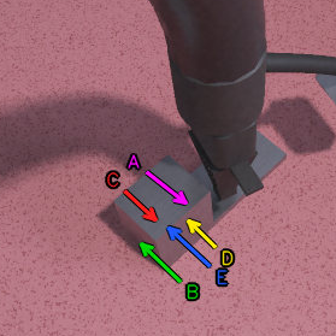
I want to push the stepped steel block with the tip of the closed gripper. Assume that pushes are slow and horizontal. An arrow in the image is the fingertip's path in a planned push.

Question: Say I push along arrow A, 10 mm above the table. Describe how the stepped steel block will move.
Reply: It slides, and turns clockwise by about 15° (seen from above).
